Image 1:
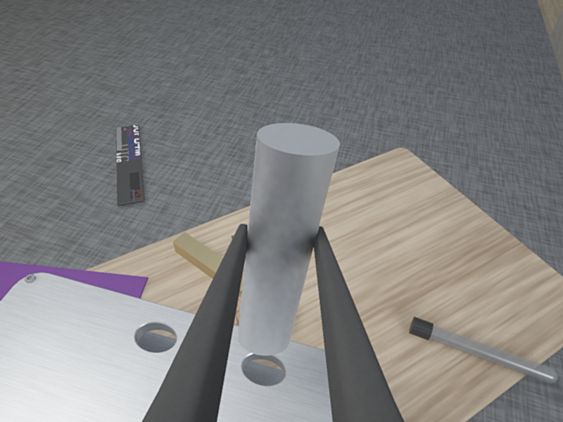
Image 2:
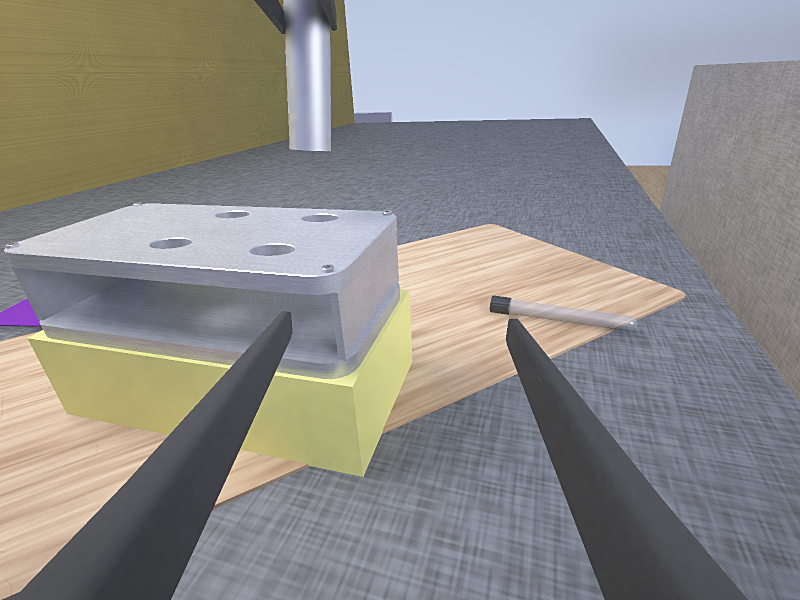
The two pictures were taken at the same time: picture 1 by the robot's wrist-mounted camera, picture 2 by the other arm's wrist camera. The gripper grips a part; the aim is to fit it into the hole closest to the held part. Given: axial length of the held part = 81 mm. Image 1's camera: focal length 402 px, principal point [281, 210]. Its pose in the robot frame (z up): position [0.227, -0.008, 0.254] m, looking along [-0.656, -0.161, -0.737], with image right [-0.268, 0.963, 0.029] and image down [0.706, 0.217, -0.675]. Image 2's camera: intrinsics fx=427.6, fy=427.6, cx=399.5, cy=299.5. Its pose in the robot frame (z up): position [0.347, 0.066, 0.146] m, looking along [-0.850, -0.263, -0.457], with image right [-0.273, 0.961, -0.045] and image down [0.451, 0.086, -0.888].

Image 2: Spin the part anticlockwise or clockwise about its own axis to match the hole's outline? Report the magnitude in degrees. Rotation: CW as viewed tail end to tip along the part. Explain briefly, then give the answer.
Across its tip, its midline runs from [290, 148] to [330, 151]
Matched to the hole, that would run from [292, 148] to [329, 151]
So it's rolled about 14° anticlockwise
=> 14 degrees clockwise
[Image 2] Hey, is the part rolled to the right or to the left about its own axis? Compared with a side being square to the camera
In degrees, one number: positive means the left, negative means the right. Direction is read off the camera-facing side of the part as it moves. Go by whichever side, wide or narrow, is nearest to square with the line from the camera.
+13
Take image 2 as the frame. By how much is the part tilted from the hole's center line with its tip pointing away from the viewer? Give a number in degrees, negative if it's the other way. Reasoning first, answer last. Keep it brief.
If it were straight, the part would be seen about 83° from end-on
It's seen about 87° from end-on
Its tail end leans 87 - 83 = 4° away from the viewer, so its tip points toward the viewer
=> -4
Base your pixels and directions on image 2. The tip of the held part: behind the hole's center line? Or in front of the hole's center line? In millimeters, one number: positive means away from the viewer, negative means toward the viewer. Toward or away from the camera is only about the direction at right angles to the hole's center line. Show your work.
Image 2: tip at [310, 150], hole at [319, 217]
Image 1: tip at [263, 338], hole at [263, 368]
Let g be the gap along the axis, d the offset away from image 2's camera, and s the offset to the right in image 2
s ≈ -0.1 mm
In image 2 it looks 29.4 mm out along the axis: 0.96 g + 0.27 d = 29.4
In image 1 it looks 9.7 mm out along the axis: 0.36 g + 0.92 d + 0.16 s = 9.7
Solving: g = 31.1 mm, d = -1.6 mm
=> -1.6
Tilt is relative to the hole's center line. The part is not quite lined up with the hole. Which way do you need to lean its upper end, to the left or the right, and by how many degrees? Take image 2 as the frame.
To the left, 6°
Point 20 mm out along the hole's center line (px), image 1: [263, 347]
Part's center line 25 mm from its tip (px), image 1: [271, 295]
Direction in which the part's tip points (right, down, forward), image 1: [-0.12, 0.74, 0.66]
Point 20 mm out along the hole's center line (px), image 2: [314, 174]
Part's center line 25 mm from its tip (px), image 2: [308, 86]
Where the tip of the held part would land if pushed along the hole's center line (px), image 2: [319, 218]
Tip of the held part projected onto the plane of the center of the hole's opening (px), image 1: [264, 372]
